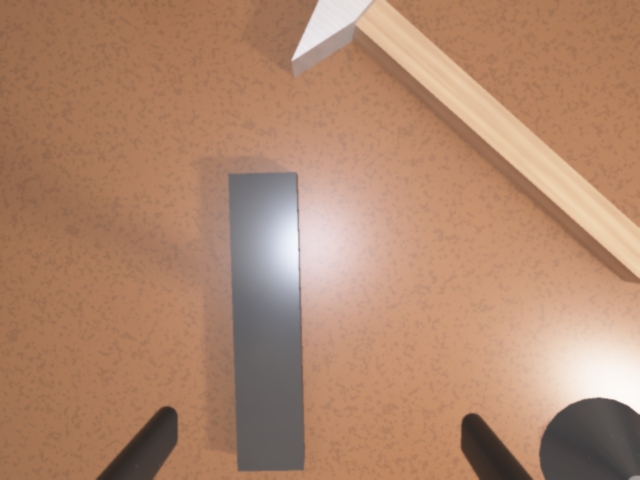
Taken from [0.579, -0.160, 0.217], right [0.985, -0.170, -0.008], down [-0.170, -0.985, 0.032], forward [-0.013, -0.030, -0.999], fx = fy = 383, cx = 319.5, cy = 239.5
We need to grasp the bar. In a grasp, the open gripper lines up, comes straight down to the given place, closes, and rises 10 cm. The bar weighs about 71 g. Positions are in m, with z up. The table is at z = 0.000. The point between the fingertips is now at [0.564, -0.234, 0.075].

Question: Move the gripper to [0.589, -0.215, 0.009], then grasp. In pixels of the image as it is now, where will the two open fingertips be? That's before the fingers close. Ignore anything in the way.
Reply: [262, 322] and [455, 326]

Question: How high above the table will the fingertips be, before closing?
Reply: 0.009 m

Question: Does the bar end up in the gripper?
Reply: No.

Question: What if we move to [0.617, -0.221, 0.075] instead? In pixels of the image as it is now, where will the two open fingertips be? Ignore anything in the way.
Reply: [310, 369] and [593, 376]

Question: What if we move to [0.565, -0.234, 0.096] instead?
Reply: [158, 459] and [486, 467]

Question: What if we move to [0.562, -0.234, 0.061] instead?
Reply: [186, 408] and [440, 413]

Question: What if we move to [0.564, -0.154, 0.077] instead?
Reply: [137, 214] and [426, 220]
